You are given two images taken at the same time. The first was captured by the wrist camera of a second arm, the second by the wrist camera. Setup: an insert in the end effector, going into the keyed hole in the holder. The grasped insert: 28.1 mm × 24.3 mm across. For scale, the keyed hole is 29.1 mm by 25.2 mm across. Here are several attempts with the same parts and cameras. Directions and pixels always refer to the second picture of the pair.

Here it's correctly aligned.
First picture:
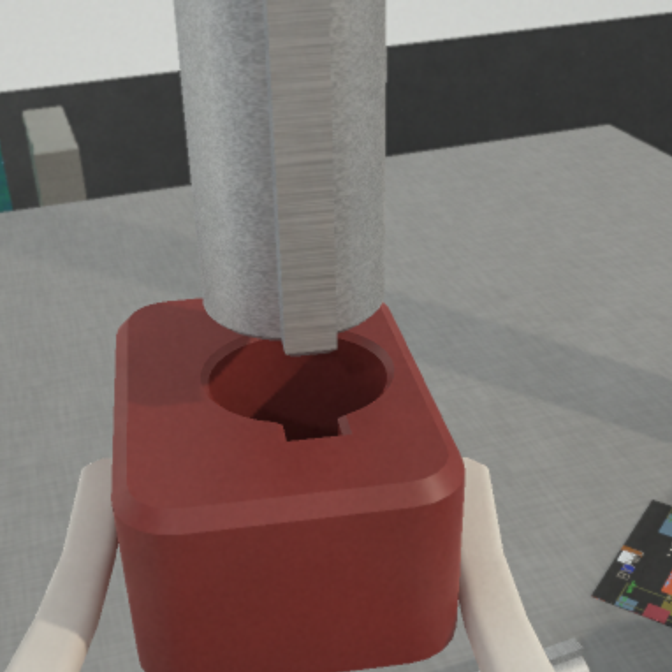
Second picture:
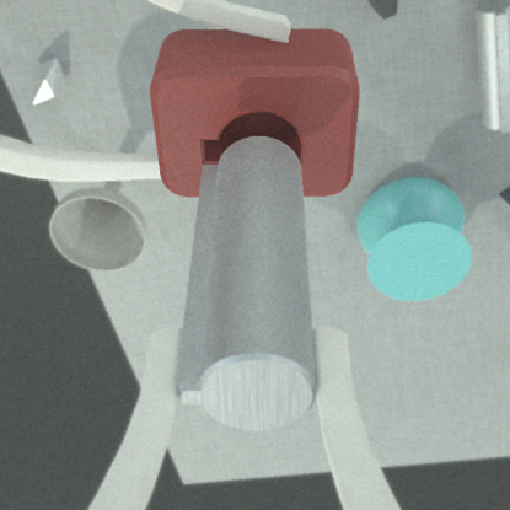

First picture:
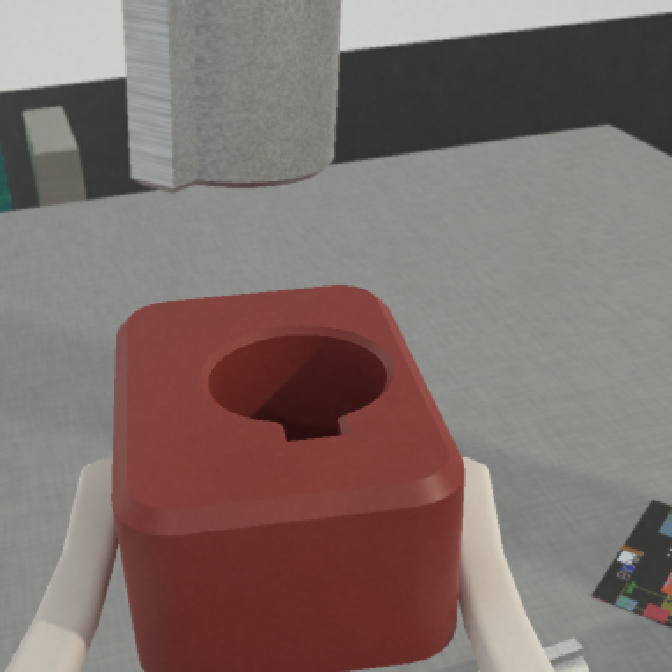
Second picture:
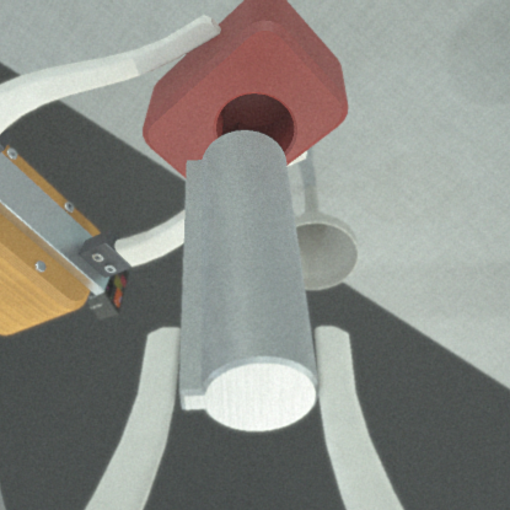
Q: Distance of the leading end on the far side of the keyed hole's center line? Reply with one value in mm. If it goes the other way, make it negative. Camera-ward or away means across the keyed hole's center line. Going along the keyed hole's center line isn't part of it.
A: -6
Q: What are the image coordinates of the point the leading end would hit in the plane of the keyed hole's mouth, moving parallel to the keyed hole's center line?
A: (246, 114)
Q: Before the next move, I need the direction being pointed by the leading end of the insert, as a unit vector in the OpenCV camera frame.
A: [-0.07, -0.70, 0.71]

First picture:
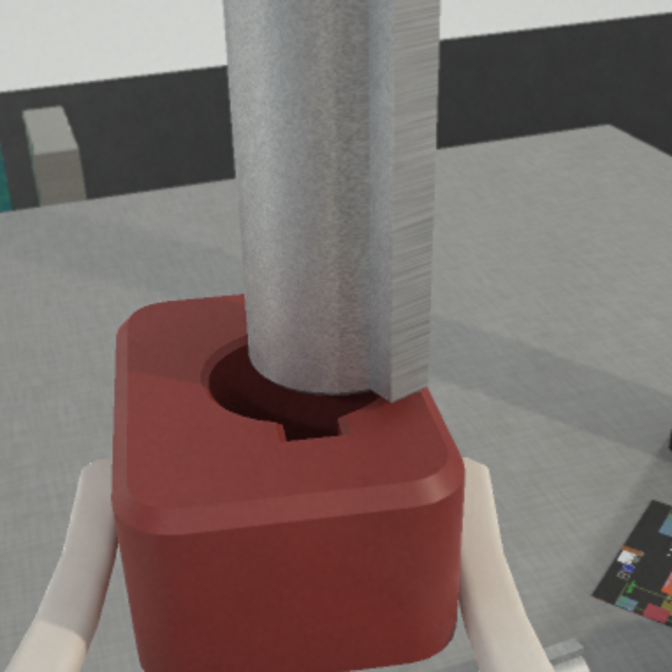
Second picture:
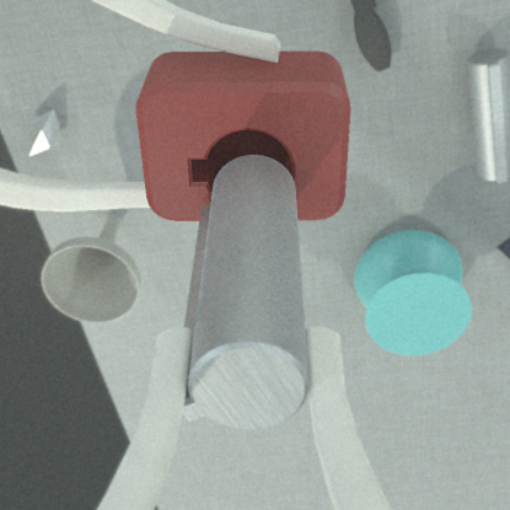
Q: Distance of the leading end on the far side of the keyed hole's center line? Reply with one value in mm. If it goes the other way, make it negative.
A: 6
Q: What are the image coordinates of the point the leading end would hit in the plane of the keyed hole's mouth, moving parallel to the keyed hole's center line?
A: (254, 189)
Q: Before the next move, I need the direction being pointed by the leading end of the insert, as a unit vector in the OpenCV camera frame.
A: [-0.01, -0.60, 0.80]

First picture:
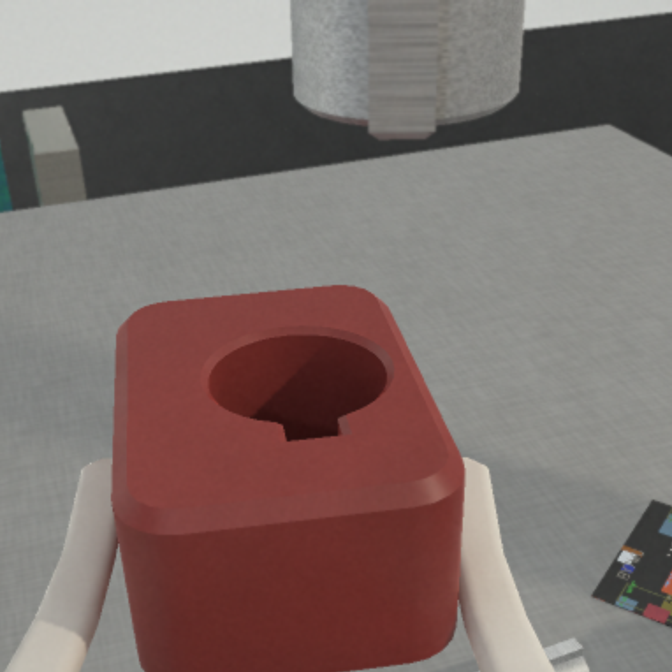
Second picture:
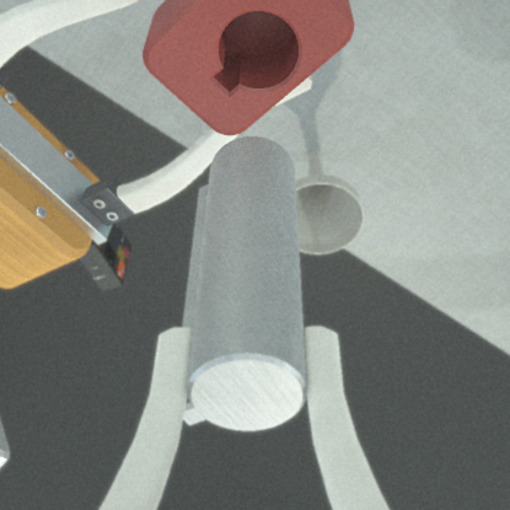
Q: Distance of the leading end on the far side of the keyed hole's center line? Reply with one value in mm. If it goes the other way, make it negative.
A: 18
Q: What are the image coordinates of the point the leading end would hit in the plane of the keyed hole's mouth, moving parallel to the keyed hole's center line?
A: (254, 104)
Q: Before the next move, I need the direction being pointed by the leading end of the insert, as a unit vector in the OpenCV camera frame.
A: [-0.01, -0.67, 0.74]
